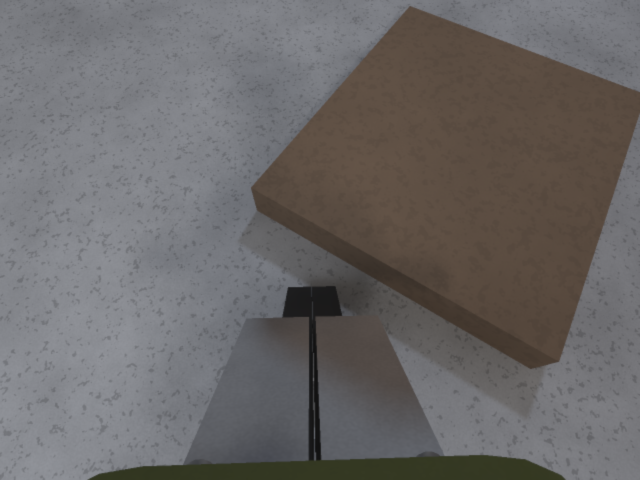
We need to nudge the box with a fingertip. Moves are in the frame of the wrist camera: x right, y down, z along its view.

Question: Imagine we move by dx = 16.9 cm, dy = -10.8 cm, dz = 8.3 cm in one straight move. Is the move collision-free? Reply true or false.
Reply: false

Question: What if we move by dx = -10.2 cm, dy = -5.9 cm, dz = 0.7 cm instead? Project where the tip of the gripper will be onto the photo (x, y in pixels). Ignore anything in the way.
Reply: (108, 184)

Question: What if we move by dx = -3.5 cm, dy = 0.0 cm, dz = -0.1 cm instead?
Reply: (238, 305)

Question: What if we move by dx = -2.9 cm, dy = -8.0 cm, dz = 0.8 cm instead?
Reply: (255, 143)
